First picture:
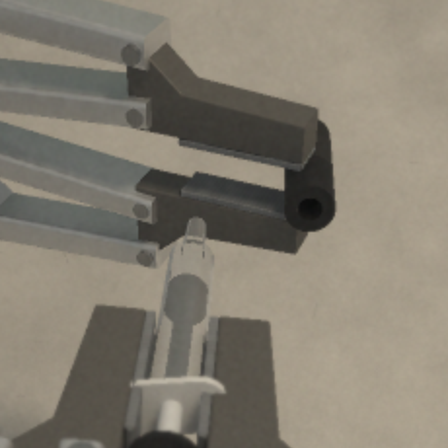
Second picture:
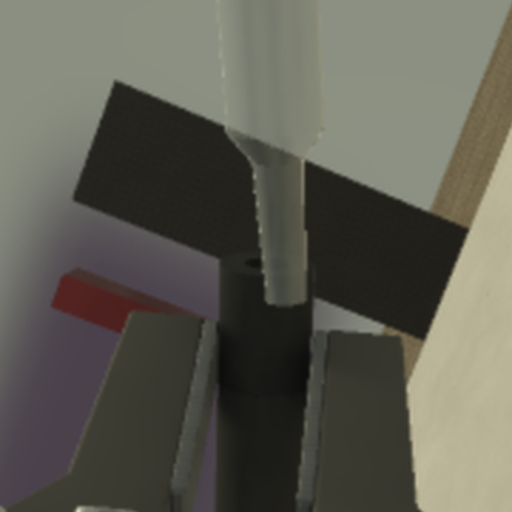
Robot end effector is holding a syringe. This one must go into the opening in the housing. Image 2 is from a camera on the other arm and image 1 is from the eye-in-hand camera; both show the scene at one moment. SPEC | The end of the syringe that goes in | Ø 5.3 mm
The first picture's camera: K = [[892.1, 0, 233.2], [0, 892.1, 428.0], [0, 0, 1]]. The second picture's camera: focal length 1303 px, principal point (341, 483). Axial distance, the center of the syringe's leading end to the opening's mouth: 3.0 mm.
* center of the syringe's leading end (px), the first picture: (196, 225)
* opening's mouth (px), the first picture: (309, 209)
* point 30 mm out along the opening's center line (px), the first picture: (312, 281)
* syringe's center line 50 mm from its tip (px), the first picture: (181, 337)
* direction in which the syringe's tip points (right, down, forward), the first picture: [0.03, -0.61, 0.79]
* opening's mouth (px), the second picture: (267, 263)
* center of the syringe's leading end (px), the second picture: (286, 300)
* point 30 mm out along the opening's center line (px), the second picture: (276, 13)
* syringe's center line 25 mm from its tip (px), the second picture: (271, 56)
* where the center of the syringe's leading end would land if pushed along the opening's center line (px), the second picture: (285, 327)
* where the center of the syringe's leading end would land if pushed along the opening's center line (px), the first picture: (197, 219)
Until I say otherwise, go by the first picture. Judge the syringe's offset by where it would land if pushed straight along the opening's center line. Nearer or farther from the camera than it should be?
farther
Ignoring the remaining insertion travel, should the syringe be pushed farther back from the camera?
No.
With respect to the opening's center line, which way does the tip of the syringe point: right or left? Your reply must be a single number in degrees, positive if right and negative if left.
-1
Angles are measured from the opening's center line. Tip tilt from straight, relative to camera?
6° away from the camera.
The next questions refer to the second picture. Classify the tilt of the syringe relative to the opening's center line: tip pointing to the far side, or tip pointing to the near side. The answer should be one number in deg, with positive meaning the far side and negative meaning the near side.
-1
